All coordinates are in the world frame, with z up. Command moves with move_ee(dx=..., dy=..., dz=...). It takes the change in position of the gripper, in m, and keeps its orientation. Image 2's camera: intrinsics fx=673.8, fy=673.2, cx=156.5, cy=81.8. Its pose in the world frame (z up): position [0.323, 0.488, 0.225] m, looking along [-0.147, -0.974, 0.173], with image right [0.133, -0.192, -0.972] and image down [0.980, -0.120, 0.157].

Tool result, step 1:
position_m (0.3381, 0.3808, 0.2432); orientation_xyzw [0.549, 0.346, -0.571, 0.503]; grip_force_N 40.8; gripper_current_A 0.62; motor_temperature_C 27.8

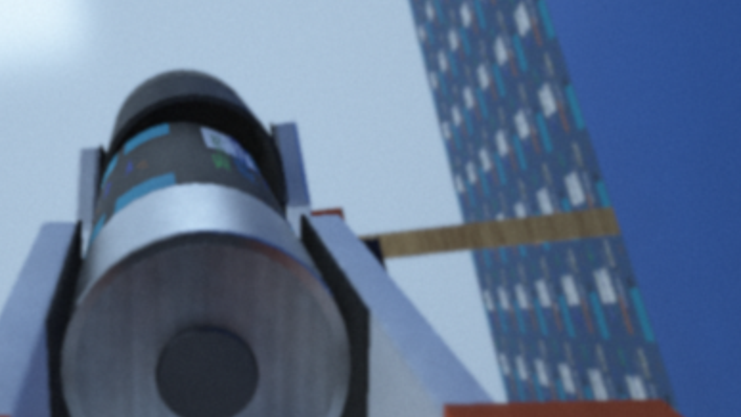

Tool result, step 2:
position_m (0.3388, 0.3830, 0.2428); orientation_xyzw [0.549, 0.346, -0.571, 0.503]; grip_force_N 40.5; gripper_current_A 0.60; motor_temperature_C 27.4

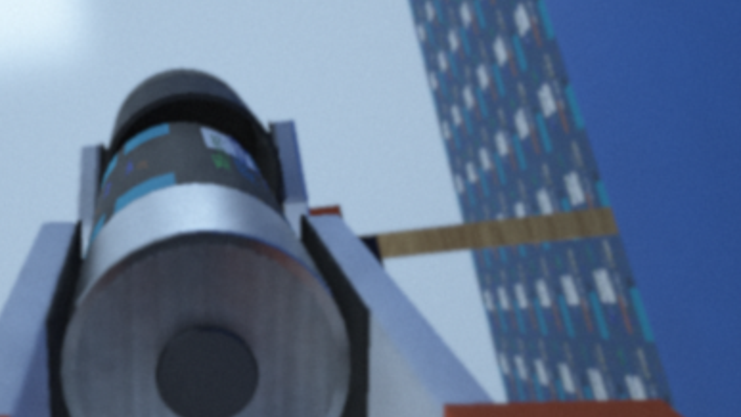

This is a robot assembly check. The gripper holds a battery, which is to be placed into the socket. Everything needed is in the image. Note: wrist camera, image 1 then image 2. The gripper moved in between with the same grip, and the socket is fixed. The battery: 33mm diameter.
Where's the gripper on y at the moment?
0.3830
